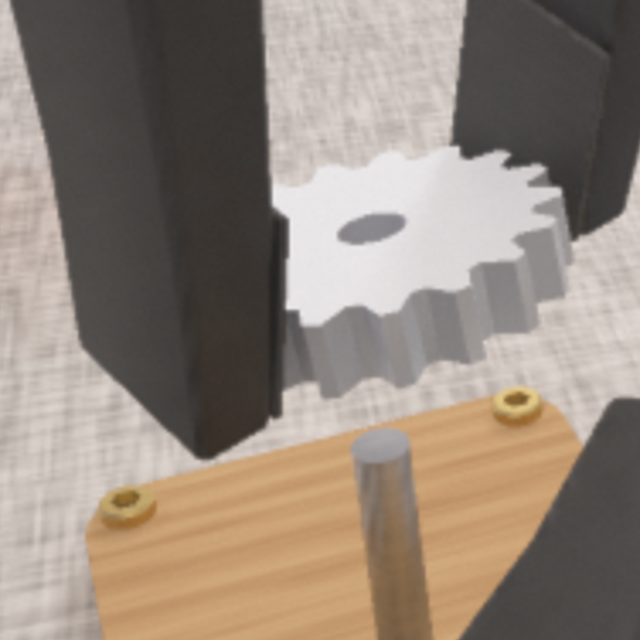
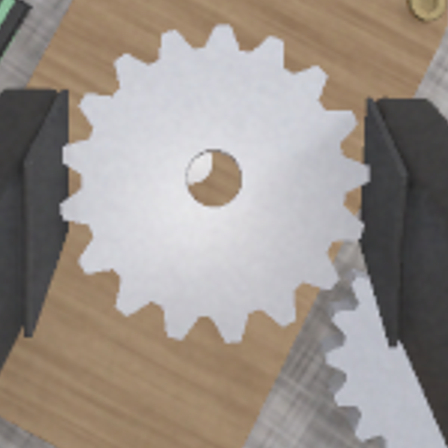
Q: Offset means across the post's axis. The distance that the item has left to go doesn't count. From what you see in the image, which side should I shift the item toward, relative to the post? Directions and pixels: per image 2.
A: The left

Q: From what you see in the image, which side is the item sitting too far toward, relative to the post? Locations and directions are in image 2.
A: The right

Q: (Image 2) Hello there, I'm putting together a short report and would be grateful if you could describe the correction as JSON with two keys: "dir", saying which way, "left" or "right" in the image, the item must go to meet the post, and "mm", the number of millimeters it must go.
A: {"dir": "left", "mm": 3}

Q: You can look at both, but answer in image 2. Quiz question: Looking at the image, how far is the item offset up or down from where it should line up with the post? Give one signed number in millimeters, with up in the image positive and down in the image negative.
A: -1 mm

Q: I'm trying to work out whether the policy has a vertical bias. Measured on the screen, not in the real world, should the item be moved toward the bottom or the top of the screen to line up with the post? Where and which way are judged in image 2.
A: Top

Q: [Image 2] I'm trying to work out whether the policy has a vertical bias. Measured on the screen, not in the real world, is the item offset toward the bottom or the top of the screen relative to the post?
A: Bottom

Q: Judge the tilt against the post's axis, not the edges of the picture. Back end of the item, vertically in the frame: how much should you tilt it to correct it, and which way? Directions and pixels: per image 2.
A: 7°, down

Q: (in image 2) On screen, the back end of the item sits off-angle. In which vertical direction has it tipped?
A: Up

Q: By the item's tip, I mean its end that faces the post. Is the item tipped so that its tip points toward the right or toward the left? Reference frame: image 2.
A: Its tip points toward the right.

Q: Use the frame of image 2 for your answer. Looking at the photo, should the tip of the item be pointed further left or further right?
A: It should be pointed further left.

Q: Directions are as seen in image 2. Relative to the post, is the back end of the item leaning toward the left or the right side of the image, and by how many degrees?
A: Toward the left side, 2 degrees
